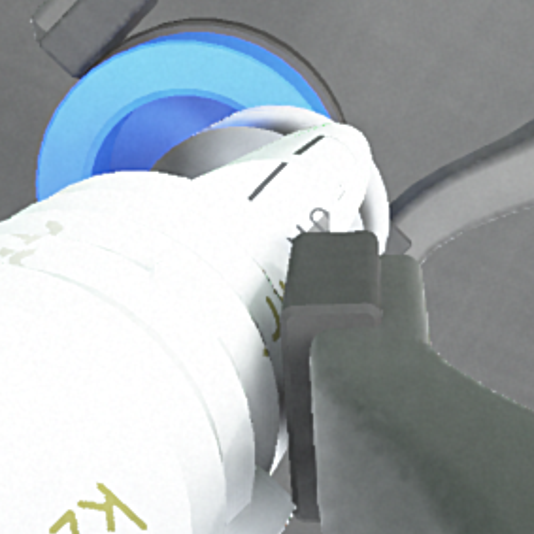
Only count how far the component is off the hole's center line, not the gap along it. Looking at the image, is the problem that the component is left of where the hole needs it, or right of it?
It's right of it.
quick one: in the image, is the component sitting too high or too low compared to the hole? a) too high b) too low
a
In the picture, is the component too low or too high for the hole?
It's too high in the picture.
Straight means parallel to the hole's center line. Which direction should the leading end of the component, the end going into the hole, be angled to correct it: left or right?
left
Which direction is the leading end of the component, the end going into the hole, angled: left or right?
right
